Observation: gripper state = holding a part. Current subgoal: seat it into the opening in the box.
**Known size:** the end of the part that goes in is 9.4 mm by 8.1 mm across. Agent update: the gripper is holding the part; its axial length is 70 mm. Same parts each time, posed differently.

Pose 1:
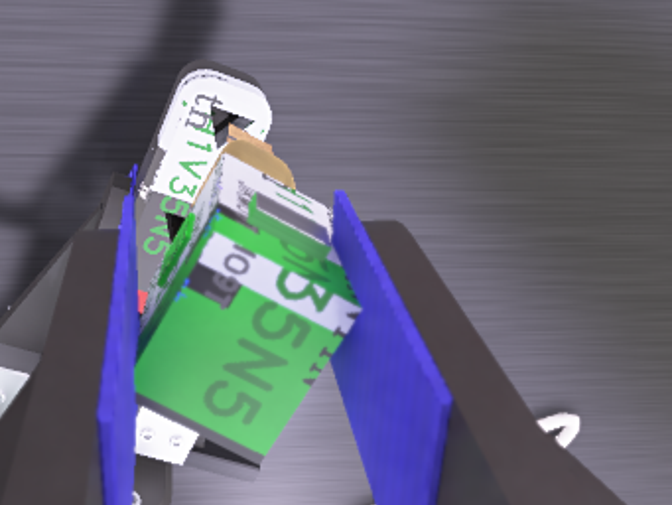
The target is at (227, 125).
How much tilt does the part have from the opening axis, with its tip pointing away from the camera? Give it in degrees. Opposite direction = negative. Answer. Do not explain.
+8

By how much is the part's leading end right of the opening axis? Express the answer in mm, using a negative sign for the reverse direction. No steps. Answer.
+2

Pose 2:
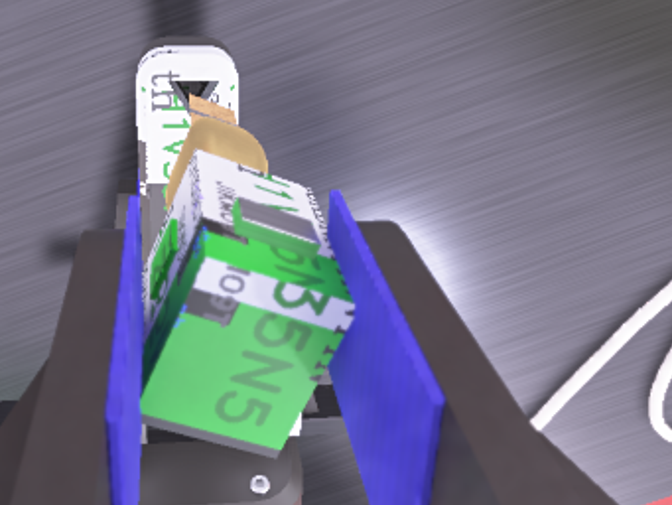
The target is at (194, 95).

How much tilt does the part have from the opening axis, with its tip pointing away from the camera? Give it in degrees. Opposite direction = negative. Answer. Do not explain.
0

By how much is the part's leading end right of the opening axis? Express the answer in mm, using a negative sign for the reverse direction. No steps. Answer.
+2

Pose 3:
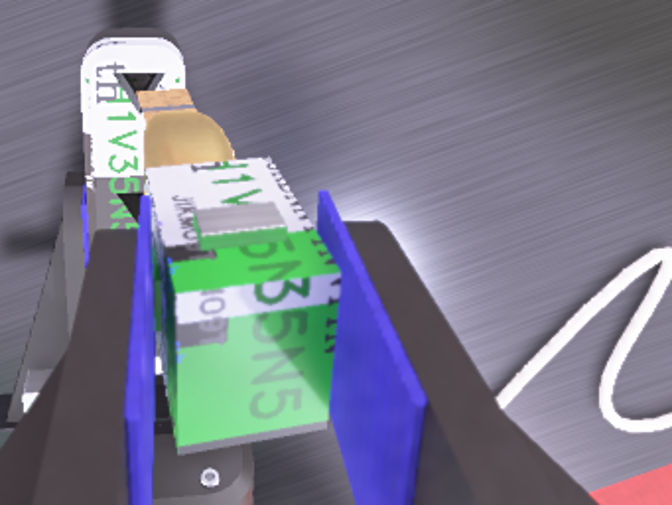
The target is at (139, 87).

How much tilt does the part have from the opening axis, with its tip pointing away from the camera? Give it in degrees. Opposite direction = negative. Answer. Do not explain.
-2

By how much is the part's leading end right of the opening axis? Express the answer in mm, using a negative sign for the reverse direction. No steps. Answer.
+4

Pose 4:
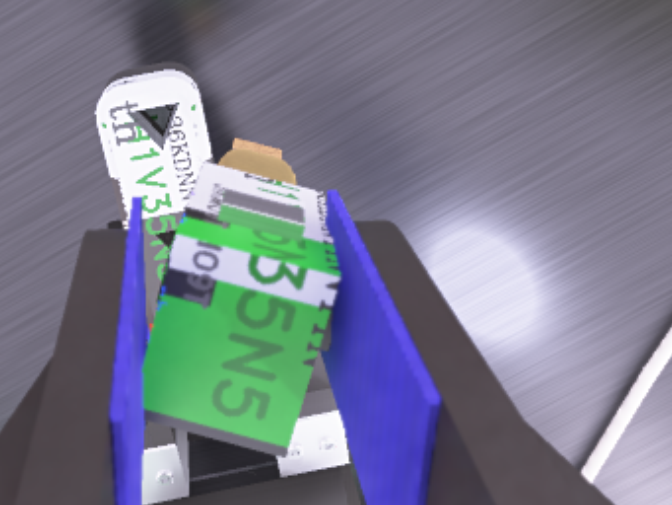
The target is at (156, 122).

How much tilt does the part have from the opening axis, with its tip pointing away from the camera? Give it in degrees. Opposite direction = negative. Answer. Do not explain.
+5

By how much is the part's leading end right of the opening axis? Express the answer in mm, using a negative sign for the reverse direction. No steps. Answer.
+18
